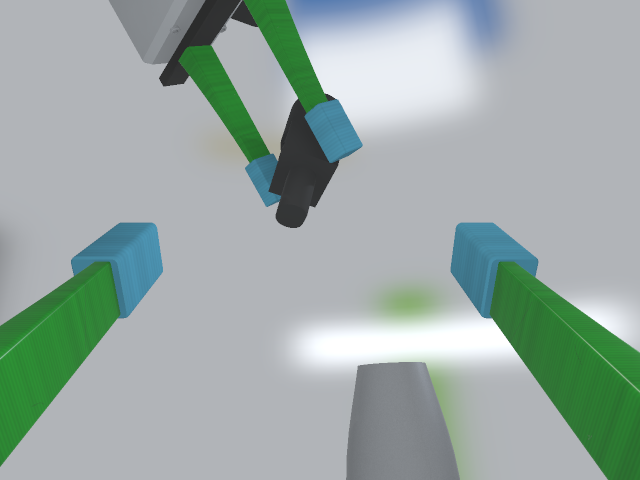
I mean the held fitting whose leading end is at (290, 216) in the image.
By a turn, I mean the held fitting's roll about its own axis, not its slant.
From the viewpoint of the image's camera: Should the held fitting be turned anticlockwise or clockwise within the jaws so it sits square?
Clockwise
